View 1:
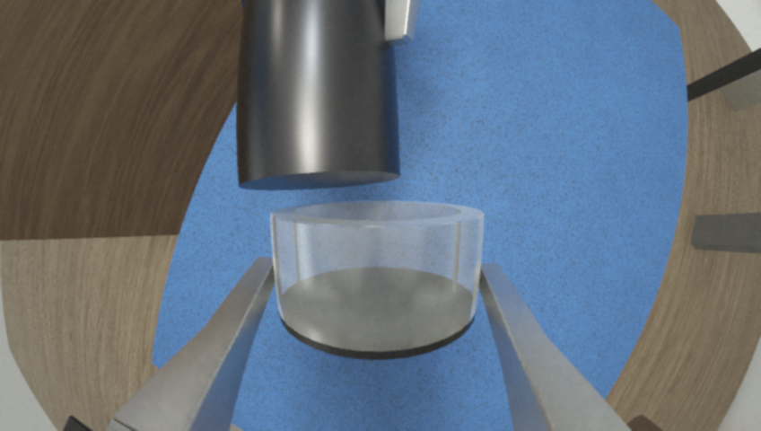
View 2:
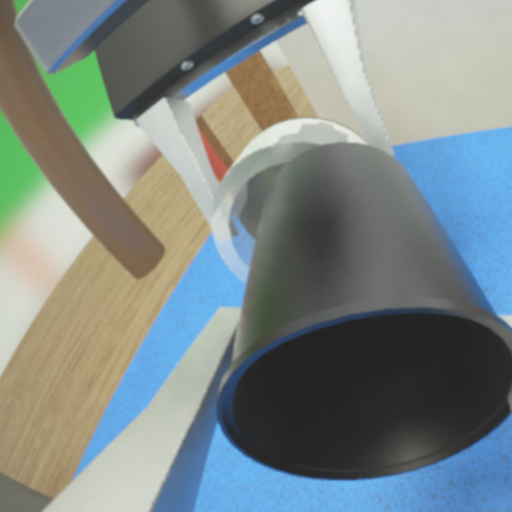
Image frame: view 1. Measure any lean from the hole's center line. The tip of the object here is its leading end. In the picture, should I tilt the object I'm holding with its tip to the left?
Yes
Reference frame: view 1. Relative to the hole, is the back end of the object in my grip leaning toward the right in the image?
No
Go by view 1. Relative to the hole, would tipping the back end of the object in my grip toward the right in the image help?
Yes
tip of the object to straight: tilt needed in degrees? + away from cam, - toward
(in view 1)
+6°
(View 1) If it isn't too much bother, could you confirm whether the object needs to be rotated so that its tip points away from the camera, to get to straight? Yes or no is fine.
Yes
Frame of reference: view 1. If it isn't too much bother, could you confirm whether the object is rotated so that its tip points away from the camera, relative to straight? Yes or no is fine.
No
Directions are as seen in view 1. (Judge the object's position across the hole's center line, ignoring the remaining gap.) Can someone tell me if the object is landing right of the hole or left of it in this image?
It's landing left of it.
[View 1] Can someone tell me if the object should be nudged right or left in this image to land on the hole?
It should be nudged right.
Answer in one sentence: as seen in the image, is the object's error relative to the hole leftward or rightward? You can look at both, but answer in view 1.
Its error is leftward.
